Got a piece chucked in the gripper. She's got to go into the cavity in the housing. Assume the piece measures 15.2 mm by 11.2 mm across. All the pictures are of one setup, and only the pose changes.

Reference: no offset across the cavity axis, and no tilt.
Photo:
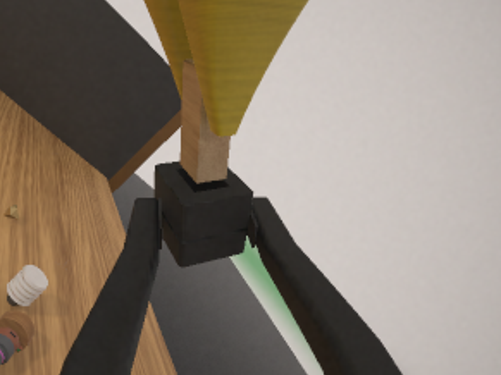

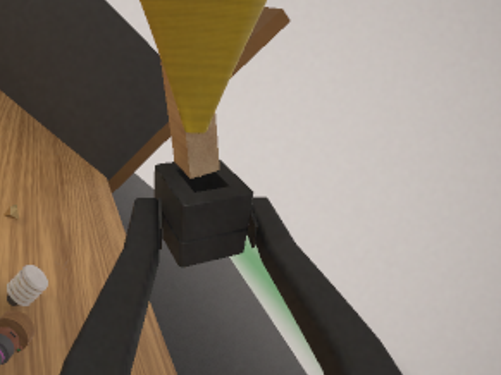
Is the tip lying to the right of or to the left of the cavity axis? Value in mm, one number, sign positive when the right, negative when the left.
-2.3
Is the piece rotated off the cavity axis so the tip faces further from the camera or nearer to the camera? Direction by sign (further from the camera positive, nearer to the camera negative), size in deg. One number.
2
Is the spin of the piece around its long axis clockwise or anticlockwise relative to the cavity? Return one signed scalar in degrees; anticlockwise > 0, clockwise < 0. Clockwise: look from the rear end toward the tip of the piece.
1
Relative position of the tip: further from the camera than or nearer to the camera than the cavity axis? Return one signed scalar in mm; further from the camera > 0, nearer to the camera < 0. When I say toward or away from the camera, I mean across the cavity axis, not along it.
3.9
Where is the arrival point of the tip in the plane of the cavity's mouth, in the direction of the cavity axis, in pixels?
[196, 172]
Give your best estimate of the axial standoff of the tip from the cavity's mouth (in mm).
2.2
